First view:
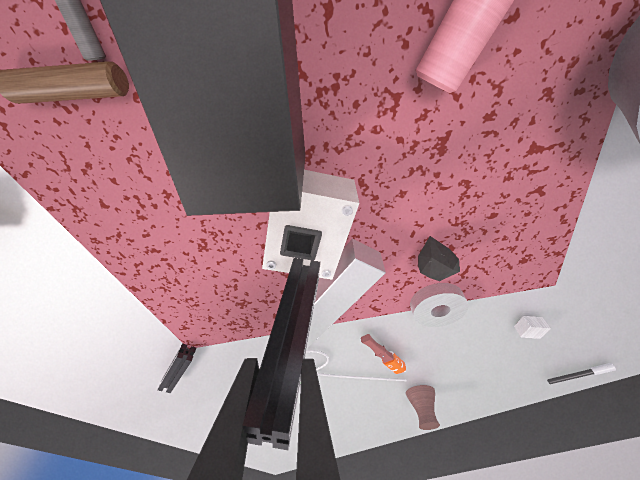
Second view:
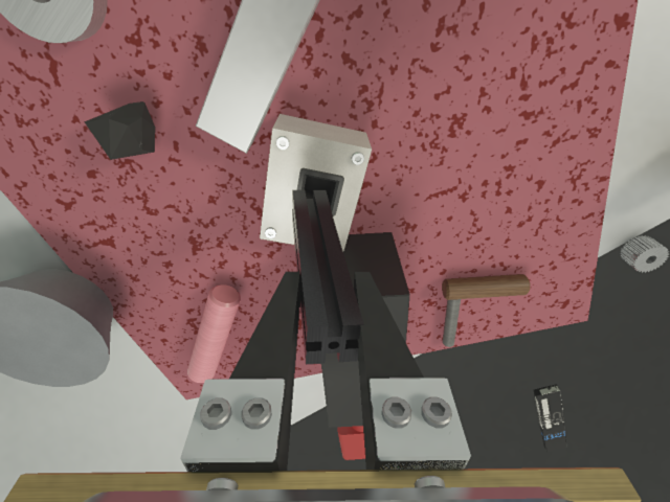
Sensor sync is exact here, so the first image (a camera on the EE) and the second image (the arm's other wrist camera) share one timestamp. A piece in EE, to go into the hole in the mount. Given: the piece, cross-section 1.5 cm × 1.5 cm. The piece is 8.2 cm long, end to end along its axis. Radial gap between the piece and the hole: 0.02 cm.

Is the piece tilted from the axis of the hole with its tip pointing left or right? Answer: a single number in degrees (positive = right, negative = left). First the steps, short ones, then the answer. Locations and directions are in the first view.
Tip at x=306, y=269
50 mm back along its center line: x=287, y=350
If it were straight, that would be at x=302, y=352
The difference has a component of 15.4 px left
At about 2.39 px/mm, that's 15.4 / 2.39 = 6.4 mm
Its tail end leans asin(6.4 / 50) = 7° that way, so its tip points right
=> 7

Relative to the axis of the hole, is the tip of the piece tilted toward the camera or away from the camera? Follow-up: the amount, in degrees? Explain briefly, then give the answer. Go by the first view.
Tip at x=306, y=269
50 mm back along its center line: x=287, y=350
If it were straight, that would be at x=302, y=352
The difference has a component of 1.0 px toward the camera
At about 1.3 px/mm, that's 1.0 / 1.3 = 0.8 mm
Its tail end leans asin(0.8 / 50) = 1° that way, so its tip points away from the camera
=> away, 1 degree

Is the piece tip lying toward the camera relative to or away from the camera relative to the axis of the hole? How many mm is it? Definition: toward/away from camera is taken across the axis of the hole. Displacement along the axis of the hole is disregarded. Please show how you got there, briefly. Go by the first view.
The first view: tip at x=306, y=269, hole at x=300, y=244
The second view: tip at x=308, y=204, hole at x=318, y=193
Let g be the gap along the axis, d the offset away from the first view's camera, and s the offset to the right in the first view
s ≈ 4.4 mm
In the first view it looks 13.8 mm out along the axis: 0.63 g + 0.78 d - 0.02 s = 13.8
In the second view it looks 5.3 mm out along the axis: 0.42 g - 0.91 d = 5.3
Solving: g = 18.6 mm, d = 2.8 mm
=> away, 2.8 mm

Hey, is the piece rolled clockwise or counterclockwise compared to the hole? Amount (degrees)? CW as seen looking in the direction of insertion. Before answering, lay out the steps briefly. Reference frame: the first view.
Across its tip, its midline runs from x=293, y=267 to x=319, y=271
Matched to the hole, that would run from x=293, y=266 to x=319, y=273
So it's rolled about 8° counterclockwise
=> counterclockwise, 8 degrees
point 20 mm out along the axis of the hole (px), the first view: x=298, y=267
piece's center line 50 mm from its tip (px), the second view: x=320, y=272
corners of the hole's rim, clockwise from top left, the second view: x=306, y=177, x=336, y=182, x=330, y=209, x=301, y=204
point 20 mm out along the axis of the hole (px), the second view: x=317, y=212
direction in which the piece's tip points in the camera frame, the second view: [-0.14, -0.57, 0.81]
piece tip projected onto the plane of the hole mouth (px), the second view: x=310, y=188
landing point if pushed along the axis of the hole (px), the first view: x=307, y=248
